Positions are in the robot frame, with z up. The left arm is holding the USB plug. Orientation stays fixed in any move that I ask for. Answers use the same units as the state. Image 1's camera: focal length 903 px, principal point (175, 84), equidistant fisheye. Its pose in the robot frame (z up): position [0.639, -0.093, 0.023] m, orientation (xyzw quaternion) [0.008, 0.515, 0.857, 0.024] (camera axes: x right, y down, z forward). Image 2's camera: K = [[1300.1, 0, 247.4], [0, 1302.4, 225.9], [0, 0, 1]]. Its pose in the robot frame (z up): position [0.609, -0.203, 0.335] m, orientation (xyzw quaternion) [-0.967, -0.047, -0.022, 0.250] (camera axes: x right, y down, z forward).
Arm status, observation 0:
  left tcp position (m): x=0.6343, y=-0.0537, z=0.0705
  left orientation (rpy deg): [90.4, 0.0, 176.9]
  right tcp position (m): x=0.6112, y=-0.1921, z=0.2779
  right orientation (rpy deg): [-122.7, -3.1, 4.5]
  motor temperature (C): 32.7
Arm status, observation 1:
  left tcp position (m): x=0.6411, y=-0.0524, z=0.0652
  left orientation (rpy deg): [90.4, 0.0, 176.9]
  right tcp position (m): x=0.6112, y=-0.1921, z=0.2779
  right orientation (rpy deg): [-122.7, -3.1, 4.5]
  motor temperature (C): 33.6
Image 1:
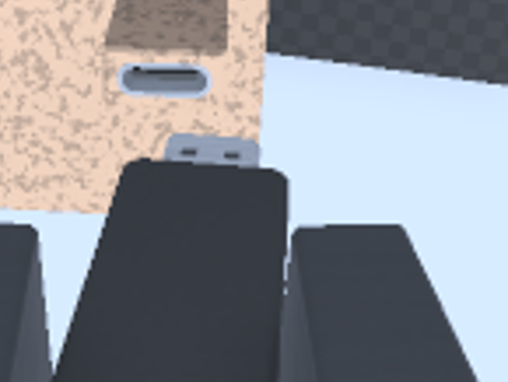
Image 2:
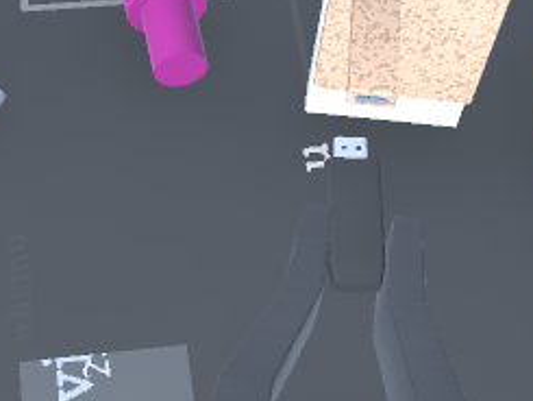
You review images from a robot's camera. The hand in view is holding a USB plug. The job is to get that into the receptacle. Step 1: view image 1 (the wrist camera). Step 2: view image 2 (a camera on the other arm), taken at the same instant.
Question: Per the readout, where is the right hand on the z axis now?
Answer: 0.2779

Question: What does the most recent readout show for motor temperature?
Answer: 33.6 C

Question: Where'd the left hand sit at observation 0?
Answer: x=0.6343, y=-0.0537, z=0.0705
